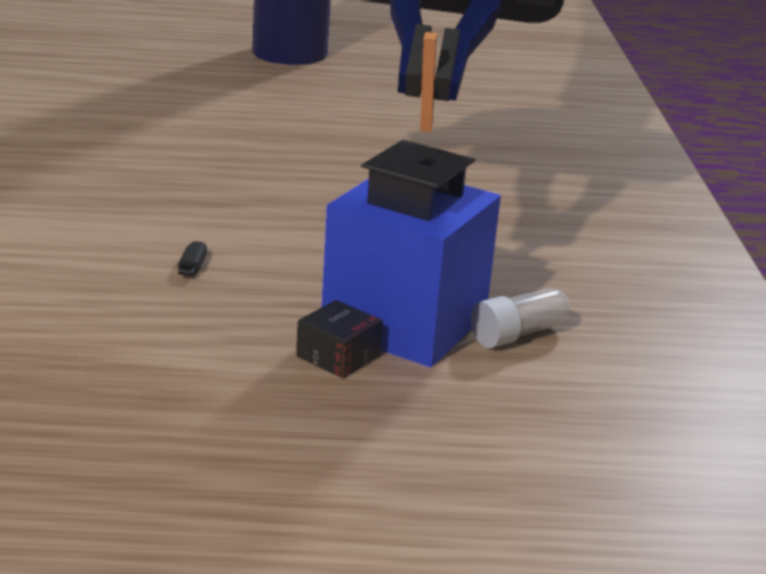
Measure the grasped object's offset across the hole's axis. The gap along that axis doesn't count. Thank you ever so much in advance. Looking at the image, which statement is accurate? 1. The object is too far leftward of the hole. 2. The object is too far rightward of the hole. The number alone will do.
1
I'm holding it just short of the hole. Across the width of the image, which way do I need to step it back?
To the right.
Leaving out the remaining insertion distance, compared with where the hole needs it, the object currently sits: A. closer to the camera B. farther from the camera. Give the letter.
B
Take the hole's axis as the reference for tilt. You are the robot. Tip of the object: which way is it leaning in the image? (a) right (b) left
a
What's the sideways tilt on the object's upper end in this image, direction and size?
Left, 2.4°
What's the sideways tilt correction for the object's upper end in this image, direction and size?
Right, 2.4°
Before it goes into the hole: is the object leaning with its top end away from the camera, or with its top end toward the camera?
toward
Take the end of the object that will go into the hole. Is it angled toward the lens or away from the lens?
Away from the lens
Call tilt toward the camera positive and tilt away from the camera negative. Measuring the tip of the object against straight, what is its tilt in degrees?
-4.7°
